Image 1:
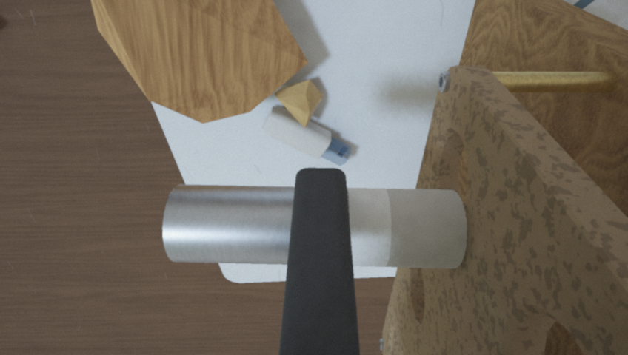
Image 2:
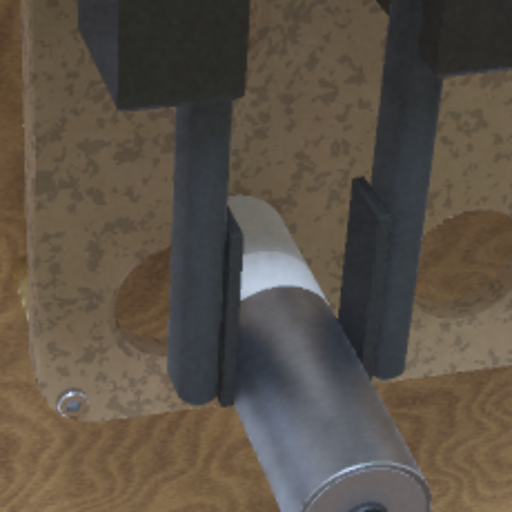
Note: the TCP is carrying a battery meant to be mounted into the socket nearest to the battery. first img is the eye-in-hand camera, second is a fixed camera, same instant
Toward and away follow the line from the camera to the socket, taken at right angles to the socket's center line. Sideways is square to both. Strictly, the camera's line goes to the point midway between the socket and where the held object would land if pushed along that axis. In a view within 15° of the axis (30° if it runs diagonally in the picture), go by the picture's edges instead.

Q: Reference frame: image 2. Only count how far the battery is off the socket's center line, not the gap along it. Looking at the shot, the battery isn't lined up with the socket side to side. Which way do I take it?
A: Left
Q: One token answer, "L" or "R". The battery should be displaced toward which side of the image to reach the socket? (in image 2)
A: L
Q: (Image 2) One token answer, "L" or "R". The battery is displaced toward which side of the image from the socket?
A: R
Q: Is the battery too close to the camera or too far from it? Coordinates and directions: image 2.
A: Too close
